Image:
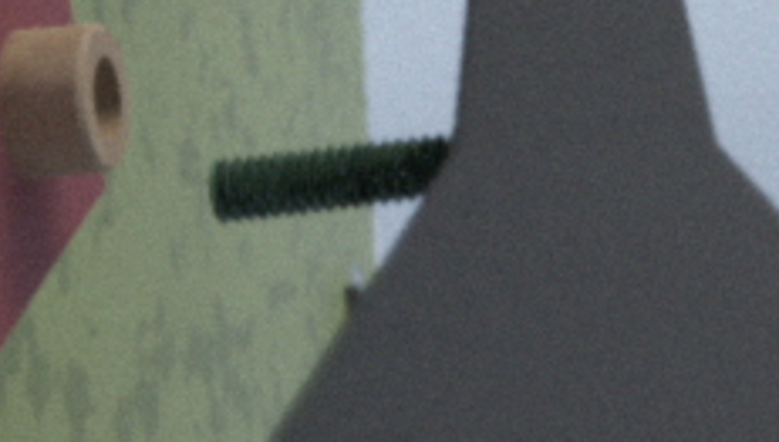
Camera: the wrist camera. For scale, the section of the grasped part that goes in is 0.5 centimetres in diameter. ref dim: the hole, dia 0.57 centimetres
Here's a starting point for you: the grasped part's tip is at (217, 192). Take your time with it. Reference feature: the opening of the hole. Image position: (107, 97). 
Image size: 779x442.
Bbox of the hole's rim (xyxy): [93, 55, 121, 139]
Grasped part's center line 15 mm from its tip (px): (419, 168)
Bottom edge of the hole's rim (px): (110, 139)
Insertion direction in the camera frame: [-1.00, 0.07, 0.03]
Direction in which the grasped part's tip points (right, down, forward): [-0.99, 0.12, 0.04]
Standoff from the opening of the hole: 5 mm
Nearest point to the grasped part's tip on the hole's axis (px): (175, 92)
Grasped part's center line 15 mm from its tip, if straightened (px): (420, 179)
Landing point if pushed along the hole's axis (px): (154, 195)
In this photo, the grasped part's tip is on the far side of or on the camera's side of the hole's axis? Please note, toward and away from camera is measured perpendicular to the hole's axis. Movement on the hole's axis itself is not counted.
Far side
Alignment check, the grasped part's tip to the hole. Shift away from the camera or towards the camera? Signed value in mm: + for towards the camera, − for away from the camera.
9
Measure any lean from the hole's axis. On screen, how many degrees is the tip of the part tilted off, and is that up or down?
3°, down
